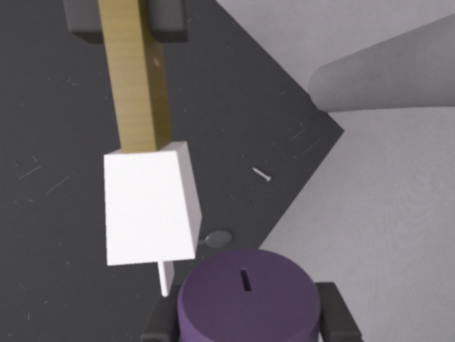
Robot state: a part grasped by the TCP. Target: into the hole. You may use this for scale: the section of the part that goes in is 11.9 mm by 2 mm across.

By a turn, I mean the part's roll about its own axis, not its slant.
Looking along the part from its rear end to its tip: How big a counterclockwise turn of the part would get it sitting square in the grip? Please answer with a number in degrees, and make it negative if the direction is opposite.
4
